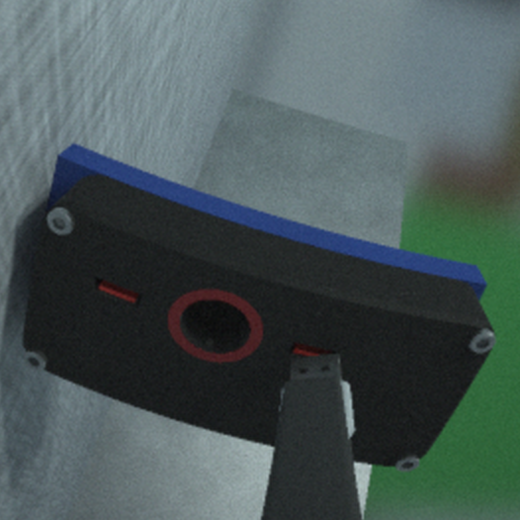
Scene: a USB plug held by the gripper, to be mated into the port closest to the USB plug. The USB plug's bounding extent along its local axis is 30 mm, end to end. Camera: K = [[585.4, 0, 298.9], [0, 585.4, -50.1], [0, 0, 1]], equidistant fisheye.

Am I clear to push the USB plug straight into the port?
No. Roll the USB plug 26° clockwise, as seen from its tail end. Move the USB plug 0.6 mm to the near side. Then push it straight in.
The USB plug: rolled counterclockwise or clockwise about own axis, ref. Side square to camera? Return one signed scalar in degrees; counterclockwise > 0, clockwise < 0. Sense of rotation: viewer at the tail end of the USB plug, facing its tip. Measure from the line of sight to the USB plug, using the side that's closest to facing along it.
6
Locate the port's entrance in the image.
(313, 354)
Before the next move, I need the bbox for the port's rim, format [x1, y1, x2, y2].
[287, 341, 340, 366]
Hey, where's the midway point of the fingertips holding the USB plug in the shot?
(318, 406)
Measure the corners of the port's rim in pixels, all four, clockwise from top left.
(293, 341), (340, 352), (334, 366), (287, 355)
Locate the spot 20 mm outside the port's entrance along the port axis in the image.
(314, 406)
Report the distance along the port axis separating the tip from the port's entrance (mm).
2.3 mm
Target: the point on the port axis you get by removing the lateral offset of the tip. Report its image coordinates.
(313, 359)
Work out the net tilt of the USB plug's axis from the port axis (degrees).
2°
